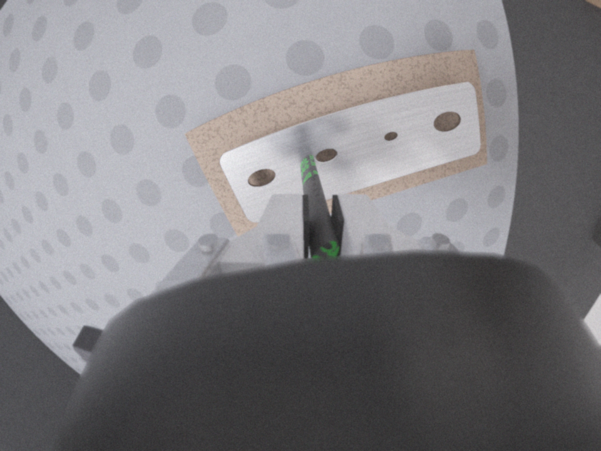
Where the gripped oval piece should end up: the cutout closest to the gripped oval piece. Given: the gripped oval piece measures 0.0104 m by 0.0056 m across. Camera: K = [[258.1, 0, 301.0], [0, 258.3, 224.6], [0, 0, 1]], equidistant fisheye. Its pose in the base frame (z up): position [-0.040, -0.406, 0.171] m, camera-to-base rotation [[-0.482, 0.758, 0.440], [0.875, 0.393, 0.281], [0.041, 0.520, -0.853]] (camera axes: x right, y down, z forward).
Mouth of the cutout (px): (326, 155)
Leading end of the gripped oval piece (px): (306, 162)
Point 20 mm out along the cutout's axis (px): (331, 167)
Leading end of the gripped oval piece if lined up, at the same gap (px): (326, 156)
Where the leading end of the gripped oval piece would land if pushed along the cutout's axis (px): (306, 162)
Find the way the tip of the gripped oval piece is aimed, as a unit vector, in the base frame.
[0.00, 0.00, -1.00]
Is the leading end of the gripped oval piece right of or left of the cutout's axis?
Left
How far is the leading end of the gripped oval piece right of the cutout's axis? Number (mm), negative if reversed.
-11.2
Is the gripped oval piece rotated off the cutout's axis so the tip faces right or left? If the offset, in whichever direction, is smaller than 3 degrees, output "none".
none
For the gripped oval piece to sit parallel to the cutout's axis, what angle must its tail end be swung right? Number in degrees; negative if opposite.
0.0
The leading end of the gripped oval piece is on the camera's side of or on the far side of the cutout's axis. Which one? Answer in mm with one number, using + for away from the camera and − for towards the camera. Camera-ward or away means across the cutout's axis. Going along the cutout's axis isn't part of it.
0.2
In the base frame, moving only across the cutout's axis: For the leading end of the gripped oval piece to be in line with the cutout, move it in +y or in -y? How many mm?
7.4 mm +y
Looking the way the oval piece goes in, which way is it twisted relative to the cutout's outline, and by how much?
Counterclockwise, 40.0°
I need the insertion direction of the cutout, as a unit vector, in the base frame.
[0.00, 0.00, -1.00]
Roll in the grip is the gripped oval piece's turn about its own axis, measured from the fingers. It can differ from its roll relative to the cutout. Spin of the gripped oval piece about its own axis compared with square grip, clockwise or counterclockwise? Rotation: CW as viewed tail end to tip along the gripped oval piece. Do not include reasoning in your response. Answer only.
Clockwise
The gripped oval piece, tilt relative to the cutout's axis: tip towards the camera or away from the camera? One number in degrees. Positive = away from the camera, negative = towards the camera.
0.0
